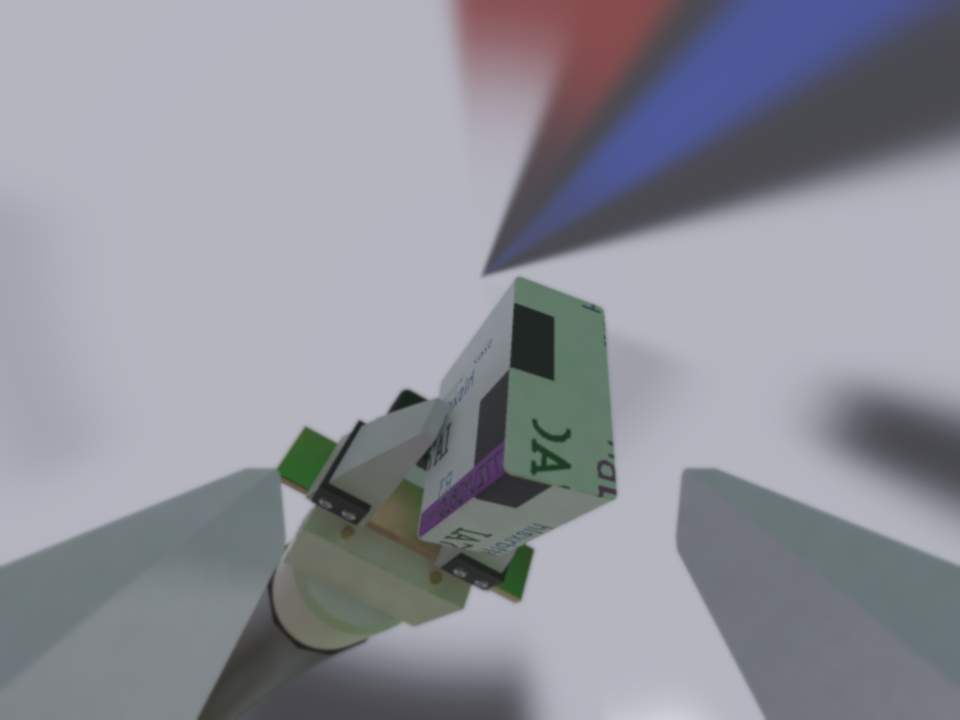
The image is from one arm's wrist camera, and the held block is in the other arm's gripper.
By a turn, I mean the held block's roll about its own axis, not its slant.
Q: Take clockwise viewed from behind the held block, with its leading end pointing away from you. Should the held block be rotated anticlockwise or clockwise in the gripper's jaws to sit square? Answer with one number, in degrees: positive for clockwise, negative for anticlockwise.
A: -15
